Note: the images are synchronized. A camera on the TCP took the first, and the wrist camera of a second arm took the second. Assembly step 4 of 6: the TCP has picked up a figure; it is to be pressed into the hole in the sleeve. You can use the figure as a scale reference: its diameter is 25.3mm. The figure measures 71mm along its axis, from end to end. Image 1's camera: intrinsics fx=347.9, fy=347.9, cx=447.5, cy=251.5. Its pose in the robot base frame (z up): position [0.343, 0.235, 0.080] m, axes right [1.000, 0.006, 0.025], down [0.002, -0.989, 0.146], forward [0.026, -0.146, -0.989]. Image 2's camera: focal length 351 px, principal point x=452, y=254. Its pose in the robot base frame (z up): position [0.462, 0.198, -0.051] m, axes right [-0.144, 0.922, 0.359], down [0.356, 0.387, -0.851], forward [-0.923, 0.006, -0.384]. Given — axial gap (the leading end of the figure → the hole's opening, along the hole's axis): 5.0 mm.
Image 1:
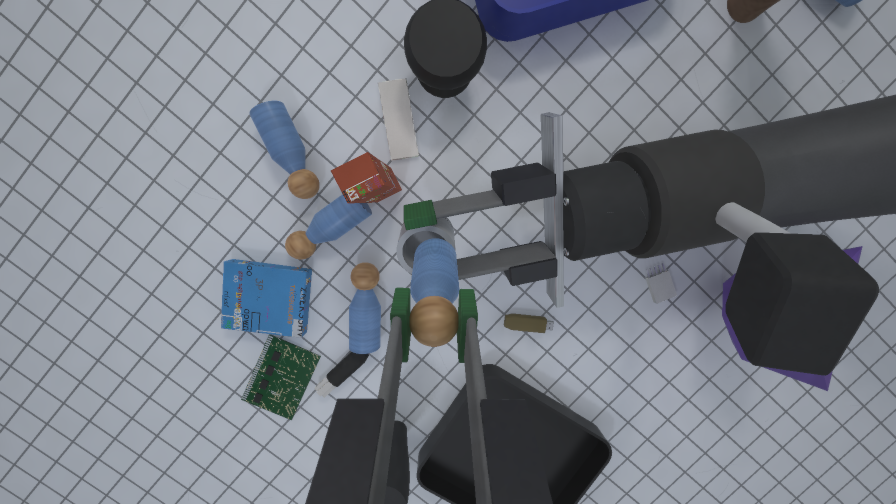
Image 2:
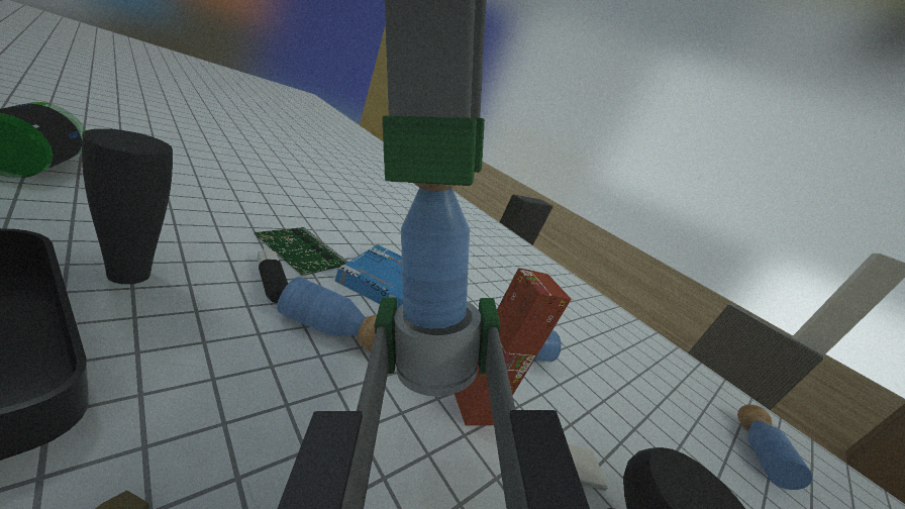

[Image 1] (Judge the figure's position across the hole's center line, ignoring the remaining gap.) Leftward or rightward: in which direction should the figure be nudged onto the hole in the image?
Leftward
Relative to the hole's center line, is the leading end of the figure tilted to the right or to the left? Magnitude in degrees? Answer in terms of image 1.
0 degrees
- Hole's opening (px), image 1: x=426, y=252
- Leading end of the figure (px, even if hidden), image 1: x=435, y=256
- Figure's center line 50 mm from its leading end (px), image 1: x=434, y=307
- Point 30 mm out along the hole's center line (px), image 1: x=424, y=278
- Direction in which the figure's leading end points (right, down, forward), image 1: [-0.02, -0.47, 0.88]
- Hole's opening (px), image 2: x=437, y=315
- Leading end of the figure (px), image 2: x=434, y=311
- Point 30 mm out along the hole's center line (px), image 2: x=438, y=248
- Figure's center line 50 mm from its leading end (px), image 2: x=435, y=187
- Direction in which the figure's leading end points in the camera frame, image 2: [-0.03, 0.93, 0.36]
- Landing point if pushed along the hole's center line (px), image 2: x=434, y=322
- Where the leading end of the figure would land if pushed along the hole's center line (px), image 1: x=435, y=252
